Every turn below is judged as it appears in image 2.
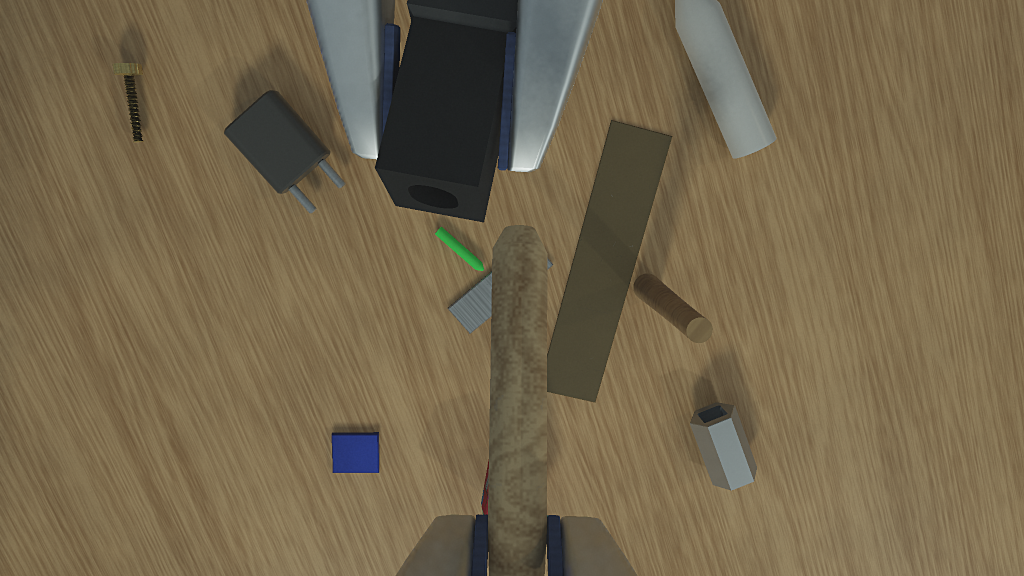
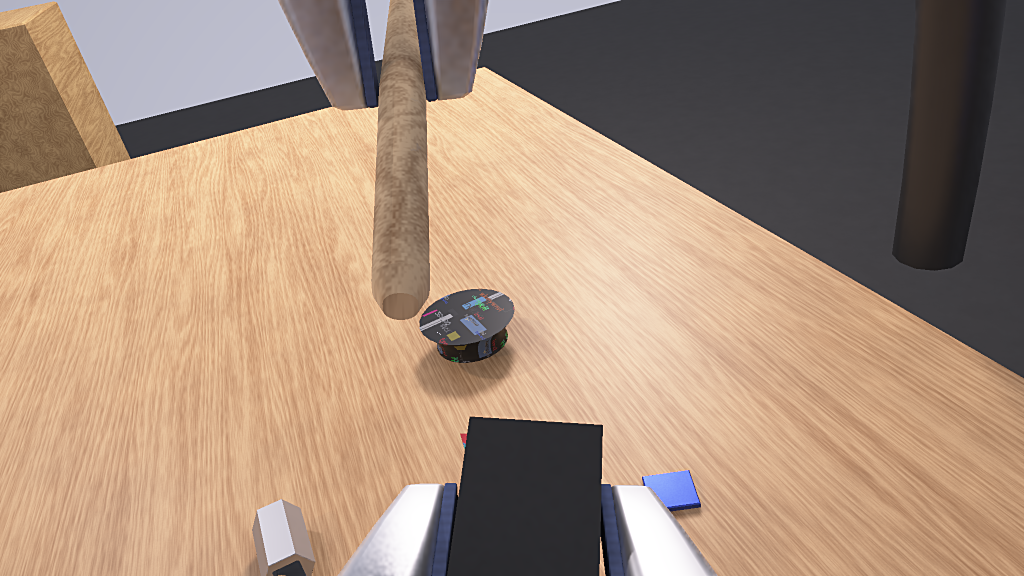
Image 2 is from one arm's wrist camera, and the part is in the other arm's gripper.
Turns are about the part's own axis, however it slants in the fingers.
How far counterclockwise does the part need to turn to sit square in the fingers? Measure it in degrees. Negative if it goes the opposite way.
+10.2
